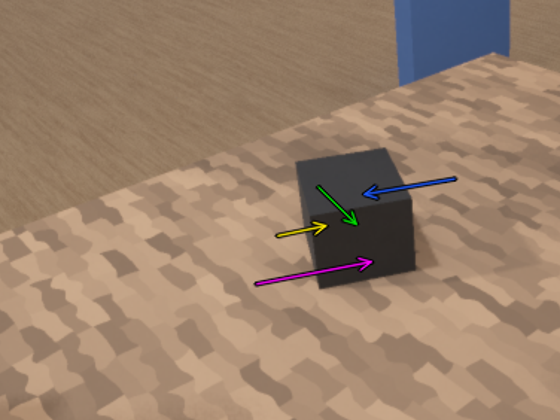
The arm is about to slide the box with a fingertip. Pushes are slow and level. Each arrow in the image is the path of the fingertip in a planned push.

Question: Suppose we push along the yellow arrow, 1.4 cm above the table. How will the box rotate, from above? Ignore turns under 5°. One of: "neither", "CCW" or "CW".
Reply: CW
